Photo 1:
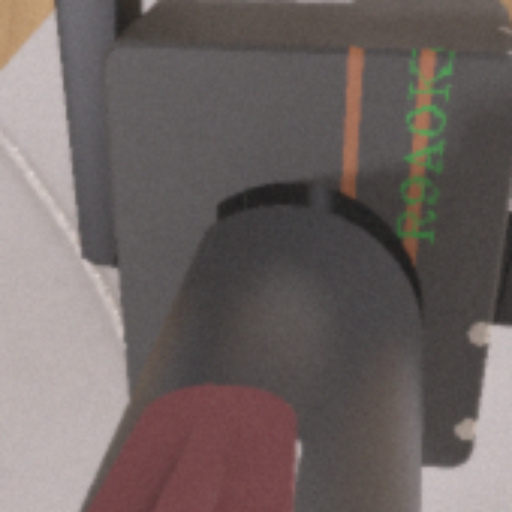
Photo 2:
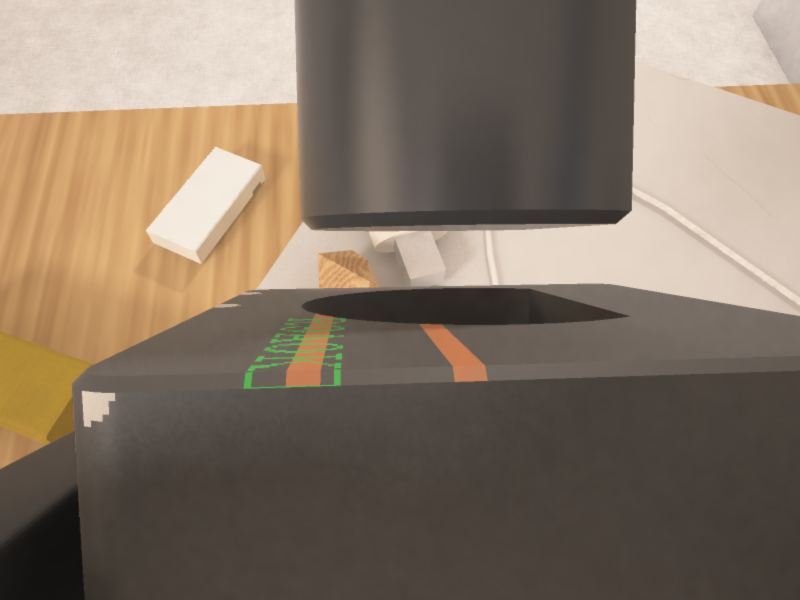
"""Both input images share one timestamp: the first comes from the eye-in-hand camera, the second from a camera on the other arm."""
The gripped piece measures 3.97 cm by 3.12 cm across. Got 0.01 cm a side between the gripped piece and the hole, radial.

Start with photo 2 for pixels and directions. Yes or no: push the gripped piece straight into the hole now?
Yes. It's lined up and straight, so slide it straight in.
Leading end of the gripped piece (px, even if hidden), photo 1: (287, 341)
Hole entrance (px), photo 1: (292, 318)
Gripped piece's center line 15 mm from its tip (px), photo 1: (276, 388)
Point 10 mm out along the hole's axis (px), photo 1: (286, 346)
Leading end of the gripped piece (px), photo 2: (474, 228)
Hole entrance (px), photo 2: (474, 301)
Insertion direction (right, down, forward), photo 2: [0.01, 1.00, 0.09]
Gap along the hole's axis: 8.5 mm
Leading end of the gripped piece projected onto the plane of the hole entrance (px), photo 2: (474, 301)
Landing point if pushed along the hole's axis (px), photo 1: (292, 318)
